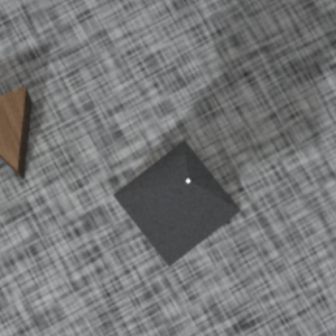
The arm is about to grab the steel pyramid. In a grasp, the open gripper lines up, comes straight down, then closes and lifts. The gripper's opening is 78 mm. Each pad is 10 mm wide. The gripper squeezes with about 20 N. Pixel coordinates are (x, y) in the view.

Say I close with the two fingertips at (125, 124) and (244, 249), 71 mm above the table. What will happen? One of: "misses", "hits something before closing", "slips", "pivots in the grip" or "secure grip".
secure grip
